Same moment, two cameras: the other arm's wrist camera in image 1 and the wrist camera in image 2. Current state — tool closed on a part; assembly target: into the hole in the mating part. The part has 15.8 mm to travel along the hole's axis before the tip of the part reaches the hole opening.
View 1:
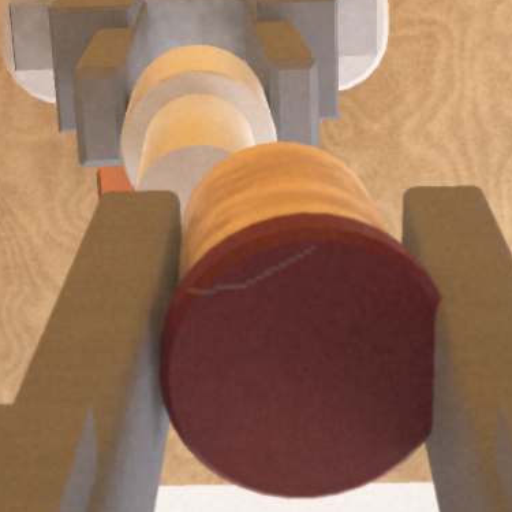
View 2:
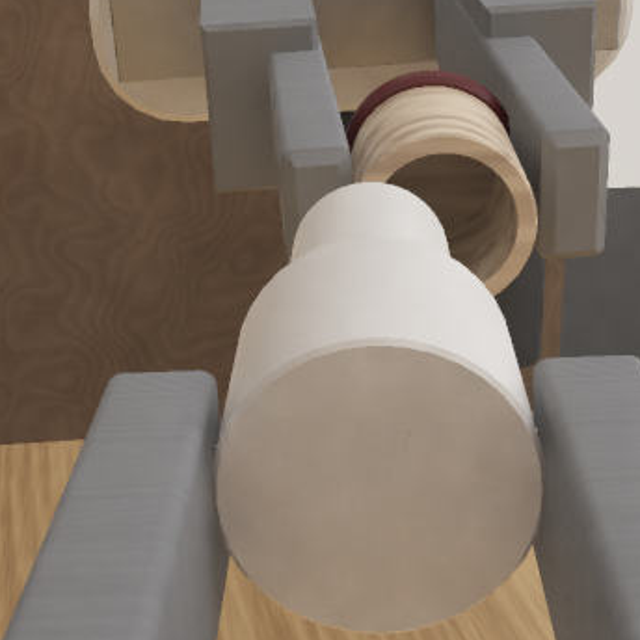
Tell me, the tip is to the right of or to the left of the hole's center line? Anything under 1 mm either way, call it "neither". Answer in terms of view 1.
Left
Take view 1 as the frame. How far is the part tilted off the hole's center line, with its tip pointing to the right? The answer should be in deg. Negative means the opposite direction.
0
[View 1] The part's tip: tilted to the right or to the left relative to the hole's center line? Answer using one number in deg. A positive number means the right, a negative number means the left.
0
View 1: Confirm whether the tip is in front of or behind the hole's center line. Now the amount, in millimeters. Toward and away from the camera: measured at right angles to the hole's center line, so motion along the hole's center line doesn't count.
0.6 mm behind
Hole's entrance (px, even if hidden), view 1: (279, 235)
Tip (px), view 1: (200, 209)
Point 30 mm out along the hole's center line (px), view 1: (263, 168)
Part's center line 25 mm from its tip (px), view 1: (199, 160)
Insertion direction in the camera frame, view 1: [0.08, 0.25, -0.96]
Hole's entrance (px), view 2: (443, 225)
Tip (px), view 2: (370, 257)
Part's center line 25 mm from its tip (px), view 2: (373, 334)
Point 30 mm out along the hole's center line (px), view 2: (460, 305)
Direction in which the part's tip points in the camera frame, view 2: [0.00, -0.35, 0.94]
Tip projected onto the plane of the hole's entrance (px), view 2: (368, 218)
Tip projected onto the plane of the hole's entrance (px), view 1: (201, 250)
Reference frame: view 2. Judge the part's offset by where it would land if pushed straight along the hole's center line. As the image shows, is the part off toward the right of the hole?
No
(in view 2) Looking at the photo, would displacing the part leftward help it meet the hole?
No
